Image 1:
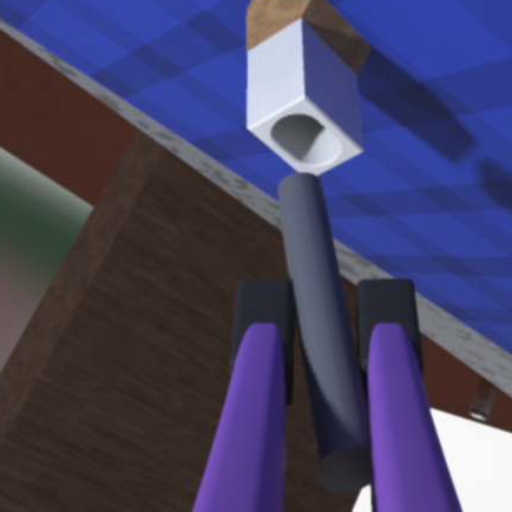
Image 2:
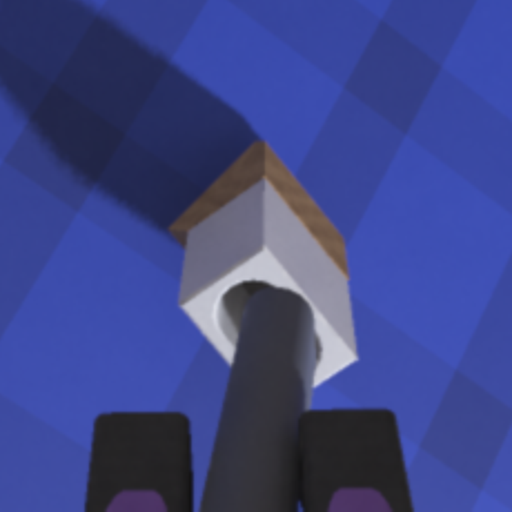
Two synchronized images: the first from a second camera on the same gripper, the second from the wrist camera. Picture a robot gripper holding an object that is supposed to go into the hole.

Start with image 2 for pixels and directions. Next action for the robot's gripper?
Tilt the object's back end 6° right and 3° toward the camera, pivoting on its tip. Turn it 36° counterclockwise, as seen from its back end. Move the object 1 mm left and 4 mm away from the camera. Then push it straight in.

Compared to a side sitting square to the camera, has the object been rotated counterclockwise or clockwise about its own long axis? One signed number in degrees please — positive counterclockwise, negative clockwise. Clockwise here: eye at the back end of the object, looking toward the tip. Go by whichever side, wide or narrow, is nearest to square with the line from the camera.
+10
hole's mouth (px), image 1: (306, 141)
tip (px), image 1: (300, 198)
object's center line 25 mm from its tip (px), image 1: (320, 312)
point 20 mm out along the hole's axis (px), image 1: (310, 228)
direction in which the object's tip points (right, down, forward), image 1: [-0.11, -0.72, 0.69]
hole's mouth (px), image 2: (267, 332)
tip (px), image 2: (279, 340)
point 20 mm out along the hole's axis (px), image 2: (267, 428)
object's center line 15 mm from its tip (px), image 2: (265, 421)
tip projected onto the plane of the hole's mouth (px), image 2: (278, 298)
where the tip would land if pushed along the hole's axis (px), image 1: (299, 157)

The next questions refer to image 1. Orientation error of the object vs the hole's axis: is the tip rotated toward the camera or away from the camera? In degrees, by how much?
3° away

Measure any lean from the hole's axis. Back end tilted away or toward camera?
toward
